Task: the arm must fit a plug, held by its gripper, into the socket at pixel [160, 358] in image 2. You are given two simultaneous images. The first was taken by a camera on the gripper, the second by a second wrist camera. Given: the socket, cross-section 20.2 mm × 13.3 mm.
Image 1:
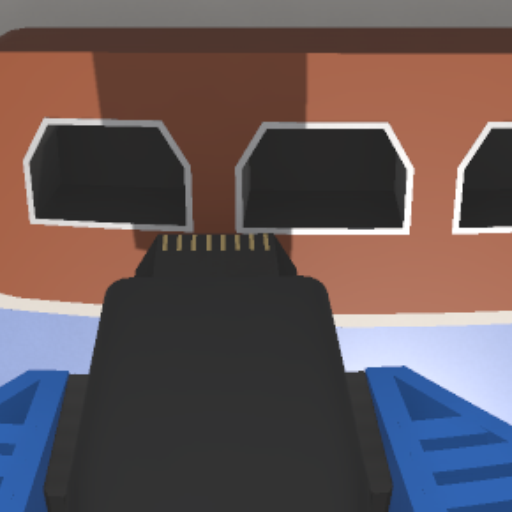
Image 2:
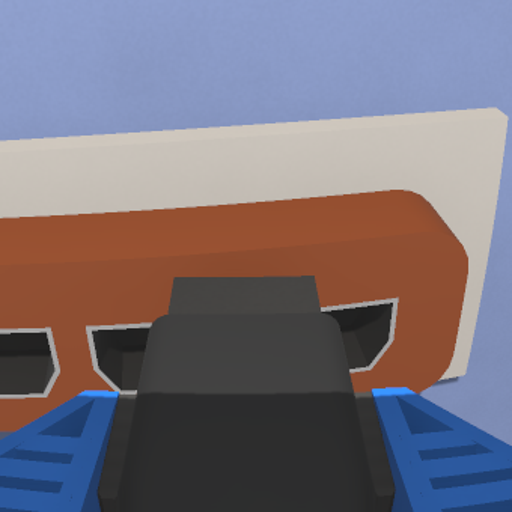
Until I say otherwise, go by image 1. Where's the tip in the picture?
(216, 277)
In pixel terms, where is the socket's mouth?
(324, 180)
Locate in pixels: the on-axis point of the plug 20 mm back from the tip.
(217, 383)
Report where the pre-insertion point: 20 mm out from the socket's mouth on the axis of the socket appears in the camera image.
(327, 258)
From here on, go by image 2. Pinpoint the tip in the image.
(244, 313)
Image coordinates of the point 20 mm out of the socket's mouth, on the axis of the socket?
(164, 452)
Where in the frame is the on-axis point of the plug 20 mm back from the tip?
(245, 404)
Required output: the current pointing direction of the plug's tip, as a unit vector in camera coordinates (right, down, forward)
[0.00, -0.28, 0.96]
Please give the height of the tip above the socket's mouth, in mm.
4.6
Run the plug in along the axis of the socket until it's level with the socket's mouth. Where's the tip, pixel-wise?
(240, 295)
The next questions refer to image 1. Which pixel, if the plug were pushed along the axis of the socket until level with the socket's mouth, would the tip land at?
(220, 259)
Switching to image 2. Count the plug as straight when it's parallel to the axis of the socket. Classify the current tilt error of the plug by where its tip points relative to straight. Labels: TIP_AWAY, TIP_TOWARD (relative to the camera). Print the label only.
TIP_AWAY
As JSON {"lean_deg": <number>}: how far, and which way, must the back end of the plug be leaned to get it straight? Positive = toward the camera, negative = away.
{"lean_deg": -4}
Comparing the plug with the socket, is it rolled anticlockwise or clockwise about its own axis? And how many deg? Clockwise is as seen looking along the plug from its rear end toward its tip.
1 degree clockwise
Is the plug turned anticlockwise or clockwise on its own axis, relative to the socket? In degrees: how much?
1 degree clockwise
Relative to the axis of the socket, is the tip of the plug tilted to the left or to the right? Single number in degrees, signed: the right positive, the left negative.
+7
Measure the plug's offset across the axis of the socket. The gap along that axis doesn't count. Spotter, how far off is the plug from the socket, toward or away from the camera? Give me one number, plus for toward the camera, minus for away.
+11.0 mm
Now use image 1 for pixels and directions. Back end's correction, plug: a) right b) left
b
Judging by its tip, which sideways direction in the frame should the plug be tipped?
Right
